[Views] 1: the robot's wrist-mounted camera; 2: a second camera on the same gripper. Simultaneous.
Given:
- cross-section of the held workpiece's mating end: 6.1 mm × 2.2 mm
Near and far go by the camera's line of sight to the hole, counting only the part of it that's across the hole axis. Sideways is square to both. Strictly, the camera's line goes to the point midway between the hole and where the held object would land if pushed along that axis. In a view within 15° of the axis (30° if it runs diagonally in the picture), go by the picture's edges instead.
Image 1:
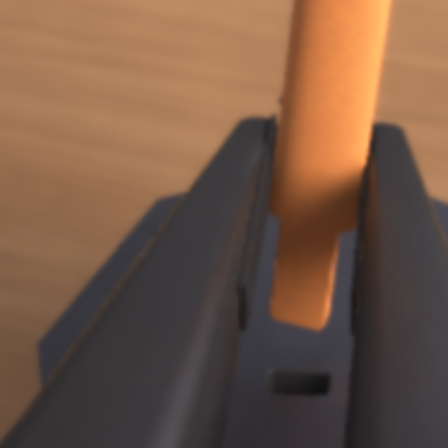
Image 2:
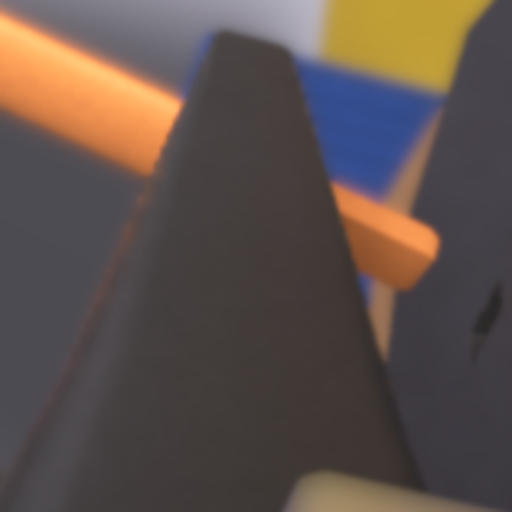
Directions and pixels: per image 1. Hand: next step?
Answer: Tilt the held workpiece's rear end 7° left and 8° to the near side, pivoting on its tip. Roll it 9° counterclockwise, as seen from its rear end. Shift the held workpiece 4.1 mm to the near side. Then slide it straight in.
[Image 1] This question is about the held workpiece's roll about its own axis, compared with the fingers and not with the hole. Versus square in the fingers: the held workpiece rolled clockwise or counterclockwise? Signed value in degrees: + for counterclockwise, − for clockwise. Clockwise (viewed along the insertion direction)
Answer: -8
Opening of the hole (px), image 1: [298, 382]
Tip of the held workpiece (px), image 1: [298, 318]
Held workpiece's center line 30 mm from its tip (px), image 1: [331, 76]
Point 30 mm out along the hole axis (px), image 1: [295, 176]
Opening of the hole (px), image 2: [485, 321]
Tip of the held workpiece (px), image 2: [423, 264]
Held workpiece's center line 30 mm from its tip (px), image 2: [69, 94]
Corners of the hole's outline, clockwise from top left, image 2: [499, 278], [501, 308], [471, 363], [469, 333]
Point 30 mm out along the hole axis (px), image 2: [92, 225]
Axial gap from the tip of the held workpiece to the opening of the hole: 4.6 mm
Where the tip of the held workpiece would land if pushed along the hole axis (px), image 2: [480, 278]
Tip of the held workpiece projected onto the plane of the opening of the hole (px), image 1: [298, 346]
